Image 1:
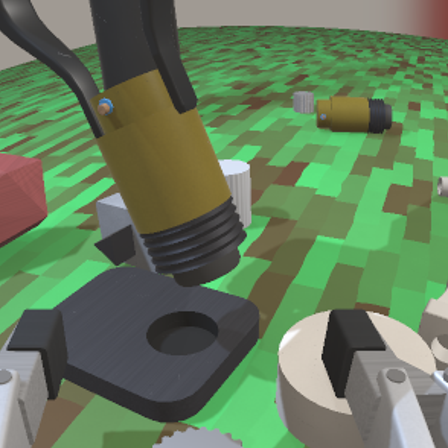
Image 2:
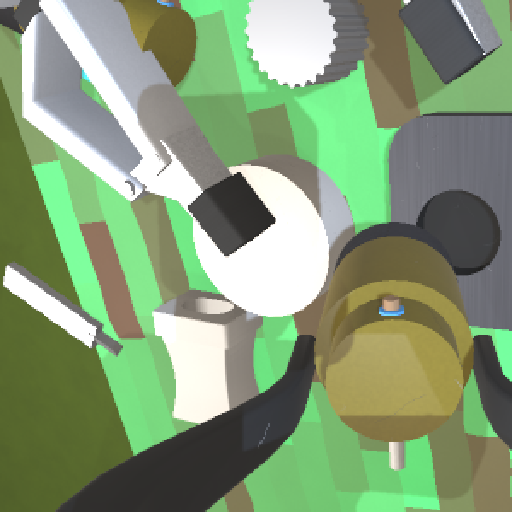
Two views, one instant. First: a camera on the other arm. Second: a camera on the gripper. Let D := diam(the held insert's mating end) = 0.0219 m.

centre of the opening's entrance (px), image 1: (182, 332)
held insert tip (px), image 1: (208, 270)
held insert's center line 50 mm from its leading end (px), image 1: (144, 120)
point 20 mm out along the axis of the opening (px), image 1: (177, 283)
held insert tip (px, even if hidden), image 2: (394, 272)
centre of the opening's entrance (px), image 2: (457, 234)
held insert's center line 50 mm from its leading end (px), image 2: (394, 354)
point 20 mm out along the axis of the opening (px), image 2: (435, 254)
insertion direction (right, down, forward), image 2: [0.36, -0.39, 0.85]
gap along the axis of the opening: 25.1 mm
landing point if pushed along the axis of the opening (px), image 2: (425, 245)
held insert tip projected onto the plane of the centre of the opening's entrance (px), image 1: (212, 333)

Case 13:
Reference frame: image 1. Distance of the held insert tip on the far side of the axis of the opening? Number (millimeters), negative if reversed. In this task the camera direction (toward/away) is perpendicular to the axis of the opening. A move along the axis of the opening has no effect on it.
-2.2

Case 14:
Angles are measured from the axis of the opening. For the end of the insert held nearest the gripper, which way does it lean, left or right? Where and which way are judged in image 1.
left

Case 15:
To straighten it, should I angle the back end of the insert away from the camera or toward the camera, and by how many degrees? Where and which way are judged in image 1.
Toward the camera, 12 degrees

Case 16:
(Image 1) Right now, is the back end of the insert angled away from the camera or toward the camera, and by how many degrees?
Away from the camera, 12 degrees

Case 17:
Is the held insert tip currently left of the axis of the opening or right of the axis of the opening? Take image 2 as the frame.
left

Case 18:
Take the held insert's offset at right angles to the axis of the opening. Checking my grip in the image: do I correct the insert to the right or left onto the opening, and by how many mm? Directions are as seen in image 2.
Right, 9.5 mm
